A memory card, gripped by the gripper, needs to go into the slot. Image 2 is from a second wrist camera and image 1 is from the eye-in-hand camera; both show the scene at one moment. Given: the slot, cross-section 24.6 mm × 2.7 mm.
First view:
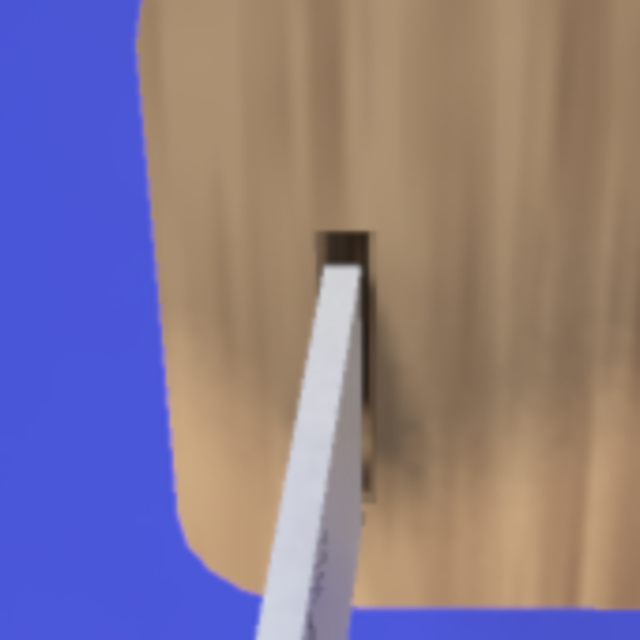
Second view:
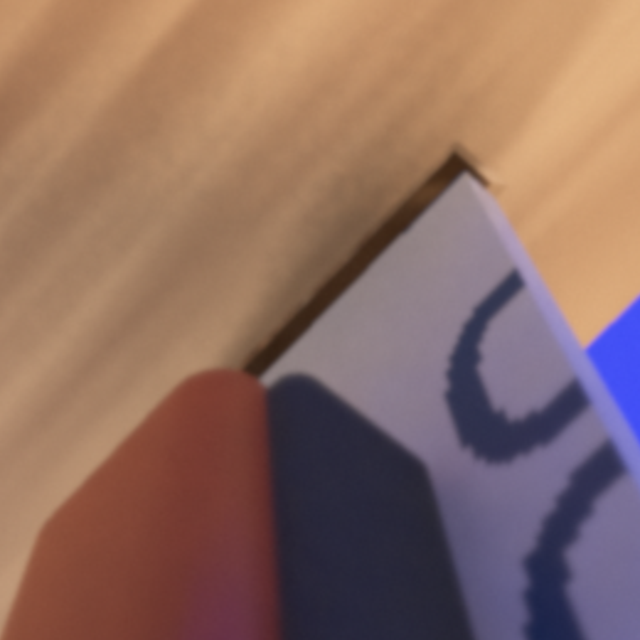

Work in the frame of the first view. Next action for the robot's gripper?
It's lined up and straight, so guide it straight in.
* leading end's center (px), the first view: (345,399)
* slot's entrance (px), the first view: (347,375)
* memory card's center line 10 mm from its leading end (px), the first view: (318,571)
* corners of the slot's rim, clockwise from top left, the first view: (323,237), (367,238), (369,499), (329,499)
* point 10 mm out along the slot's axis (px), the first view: (321,541)
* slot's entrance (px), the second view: (311,337)
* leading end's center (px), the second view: (313,350)
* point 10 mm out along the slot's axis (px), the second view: (327,447)
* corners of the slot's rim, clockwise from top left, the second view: (456,153), (494,186), (177,507), (138,480)
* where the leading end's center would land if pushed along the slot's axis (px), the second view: (311,336)
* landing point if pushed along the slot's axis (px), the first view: (348,376)

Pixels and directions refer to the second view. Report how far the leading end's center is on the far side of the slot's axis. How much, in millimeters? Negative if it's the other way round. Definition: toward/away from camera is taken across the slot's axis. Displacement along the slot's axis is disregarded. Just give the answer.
0

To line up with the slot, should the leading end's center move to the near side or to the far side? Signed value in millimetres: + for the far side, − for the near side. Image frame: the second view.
0
